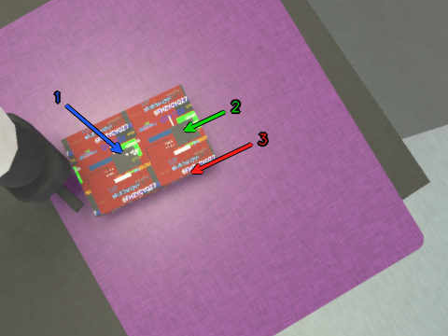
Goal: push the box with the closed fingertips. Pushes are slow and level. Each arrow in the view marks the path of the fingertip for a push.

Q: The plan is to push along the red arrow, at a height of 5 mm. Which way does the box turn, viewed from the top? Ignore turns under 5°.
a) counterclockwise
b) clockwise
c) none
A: b

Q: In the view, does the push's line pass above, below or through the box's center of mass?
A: Below it

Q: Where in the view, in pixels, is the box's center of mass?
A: (140, 152)

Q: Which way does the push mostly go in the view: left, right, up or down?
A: left

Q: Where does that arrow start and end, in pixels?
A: From (250, 144) to (193, 171)
